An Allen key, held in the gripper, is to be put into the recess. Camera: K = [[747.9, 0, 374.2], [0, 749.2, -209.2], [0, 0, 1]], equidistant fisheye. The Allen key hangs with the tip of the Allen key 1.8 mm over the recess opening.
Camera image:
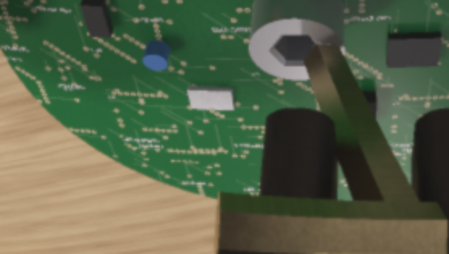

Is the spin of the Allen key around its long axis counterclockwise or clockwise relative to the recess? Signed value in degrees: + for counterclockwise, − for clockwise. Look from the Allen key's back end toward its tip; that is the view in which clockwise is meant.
-11
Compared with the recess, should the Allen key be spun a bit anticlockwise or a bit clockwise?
anticlockwise
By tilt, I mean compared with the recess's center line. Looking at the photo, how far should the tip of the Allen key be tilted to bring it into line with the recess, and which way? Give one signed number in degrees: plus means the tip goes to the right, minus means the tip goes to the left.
8°
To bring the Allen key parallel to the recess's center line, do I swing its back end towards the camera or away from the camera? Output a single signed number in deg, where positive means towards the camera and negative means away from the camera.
-30
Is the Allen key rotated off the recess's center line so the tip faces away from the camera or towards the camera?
Away
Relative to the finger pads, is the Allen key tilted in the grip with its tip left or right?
Left
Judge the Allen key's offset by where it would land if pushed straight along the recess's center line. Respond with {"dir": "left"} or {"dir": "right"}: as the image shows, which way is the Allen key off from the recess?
{"dir": "right"}
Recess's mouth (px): [296, 50]
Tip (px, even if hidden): [325, 61]
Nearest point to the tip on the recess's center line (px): [296, 58]
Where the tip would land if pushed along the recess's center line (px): [325, 54]
